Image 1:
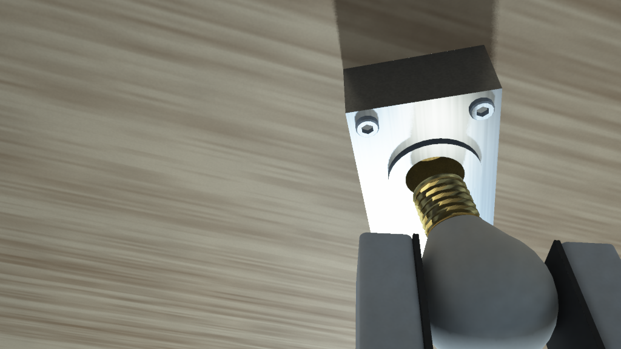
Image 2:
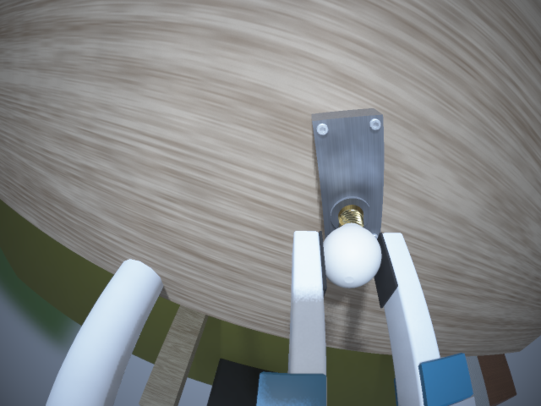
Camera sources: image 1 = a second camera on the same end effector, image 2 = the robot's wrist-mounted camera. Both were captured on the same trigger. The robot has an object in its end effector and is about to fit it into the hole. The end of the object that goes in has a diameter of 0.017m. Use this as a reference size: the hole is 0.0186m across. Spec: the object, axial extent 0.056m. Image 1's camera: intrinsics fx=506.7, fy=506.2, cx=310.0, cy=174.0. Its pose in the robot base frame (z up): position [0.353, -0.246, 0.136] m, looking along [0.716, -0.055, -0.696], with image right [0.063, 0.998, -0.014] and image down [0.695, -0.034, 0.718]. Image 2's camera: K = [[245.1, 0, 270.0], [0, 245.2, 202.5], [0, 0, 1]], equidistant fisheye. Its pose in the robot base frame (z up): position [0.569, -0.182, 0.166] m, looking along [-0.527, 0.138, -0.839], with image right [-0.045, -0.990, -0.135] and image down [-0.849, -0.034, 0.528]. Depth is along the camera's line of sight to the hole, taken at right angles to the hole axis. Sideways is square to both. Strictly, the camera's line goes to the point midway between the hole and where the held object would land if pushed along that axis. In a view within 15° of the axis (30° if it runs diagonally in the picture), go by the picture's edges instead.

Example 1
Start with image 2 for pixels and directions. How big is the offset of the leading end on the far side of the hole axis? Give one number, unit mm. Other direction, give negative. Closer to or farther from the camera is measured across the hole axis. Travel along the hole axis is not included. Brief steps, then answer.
Image 2: leading end at [351, 219], hole at [350, 215]
Image 1: leading end at [438, 190], hole at [434, 177]
Let g be the gap along the axis, d the offset away from image 2's camera, and s the offset to the right in image 2
s ≈ -0.1 mm
In image 2 it looks 2.1 mm out along the axis: 0.59 g + 0.81 d = 2.1
In image 1 it looks 4.1 mm out along the axis: 0.74 g - 0.67 d + 0.05 s = 4.1
Solving: g = 4.8 mm, d = -0.9 mm
So: -0.9
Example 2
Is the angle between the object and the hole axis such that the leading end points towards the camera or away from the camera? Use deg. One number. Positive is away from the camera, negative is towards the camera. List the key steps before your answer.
If it were straight, the object would be seen about 37° from end-on
It's seen about 34° from end-on
Its rear end leans 37 - 34 = 3° towards the camera, so its leading end points away from the camera
So: 3
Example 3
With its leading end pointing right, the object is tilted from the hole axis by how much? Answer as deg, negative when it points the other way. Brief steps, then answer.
Leading end at [351, 219]
50 mm back along its center line: [349, 272]
If it were straight, that would be at [362, 273]
The difference has a component of 12.5 px left
At about 1.88 px/mm, that's 12.5 / 1.88 = 6.6 mm
Its rear end leans asin(6.6 / 50) = 8° that way, so its leading end points right
So: 8
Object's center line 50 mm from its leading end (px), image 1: [500, 341]
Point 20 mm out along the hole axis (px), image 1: [445, 227]
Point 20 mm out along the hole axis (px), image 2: [354, 233]
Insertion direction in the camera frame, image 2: [0.13, -0.53, 0.84]
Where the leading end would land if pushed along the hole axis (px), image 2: [350, 215]
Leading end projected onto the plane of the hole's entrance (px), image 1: [435, 179]
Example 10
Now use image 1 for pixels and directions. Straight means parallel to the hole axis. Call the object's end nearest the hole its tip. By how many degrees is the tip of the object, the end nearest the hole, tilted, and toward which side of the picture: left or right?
8° to the left
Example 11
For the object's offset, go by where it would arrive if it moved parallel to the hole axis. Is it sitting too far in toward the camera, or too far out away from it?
Too far out away from it
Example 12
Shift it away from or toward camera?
Toward
